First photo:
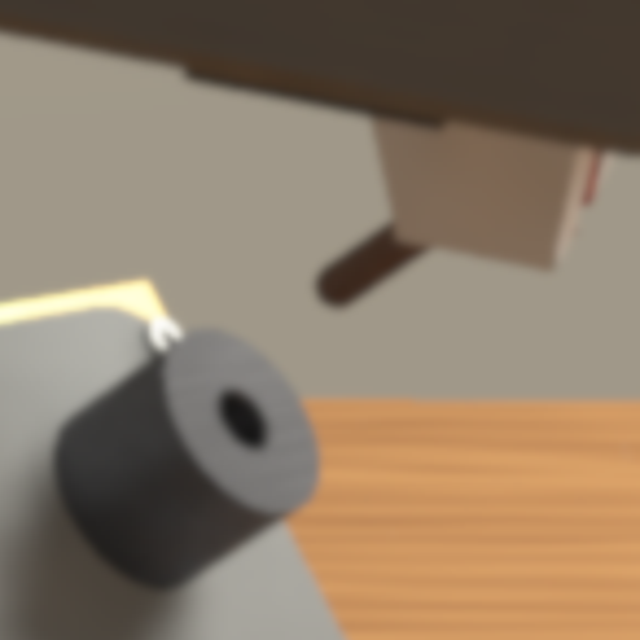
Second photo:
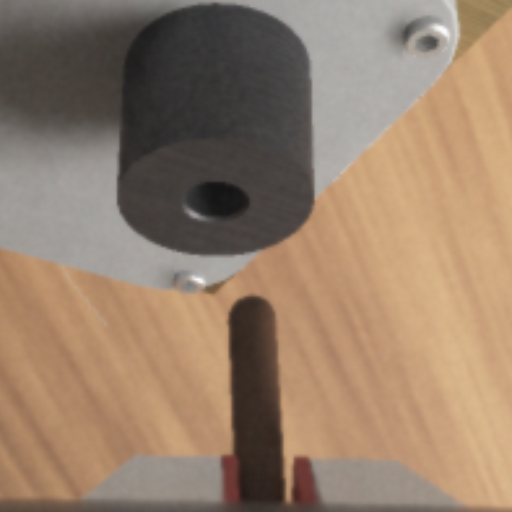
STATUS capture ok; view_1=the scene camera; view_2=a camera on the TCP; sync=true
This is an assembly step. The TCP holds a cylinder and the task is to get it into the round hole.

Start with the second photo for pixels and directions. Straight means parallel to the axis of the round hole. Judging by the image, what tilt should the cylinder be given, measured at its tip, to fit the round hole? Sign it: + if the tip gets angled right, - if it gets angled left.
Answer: 2°
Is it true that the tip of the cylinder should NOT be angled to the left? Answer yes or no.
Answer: yes
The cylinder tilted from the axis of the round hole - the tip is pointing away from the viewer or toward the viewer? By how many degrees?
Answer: Toward, 1°
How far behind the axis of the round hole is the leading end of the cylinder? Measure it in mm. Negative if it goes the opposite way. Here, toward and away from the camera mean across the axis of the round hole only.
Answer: -4
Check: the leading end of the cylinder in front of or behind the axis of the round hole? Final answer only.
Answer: In front
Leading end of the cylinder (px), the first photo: [321, 297]
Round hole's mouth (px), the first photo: [243, 419]
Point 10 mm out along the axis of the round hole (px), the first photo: [318, 367]
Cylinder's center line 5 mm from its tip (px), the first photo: [360, 269]
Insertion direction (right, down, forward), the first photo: [-0.63, 0.53, 0.57]
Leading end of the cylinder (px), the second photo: [251, 298]
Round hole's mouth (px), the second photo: [215, 202]
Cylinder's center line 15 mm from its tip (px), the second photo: [258, 458]
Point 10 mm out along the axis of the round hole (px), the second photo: [214, 292]
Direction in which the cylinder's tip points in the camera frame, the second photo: [-0.02, -0.93, 0.37]
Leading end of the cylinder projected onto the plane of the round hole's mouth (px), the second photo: [250, 175]
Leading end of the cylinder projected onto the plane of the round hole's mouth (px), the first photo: [222, 366]
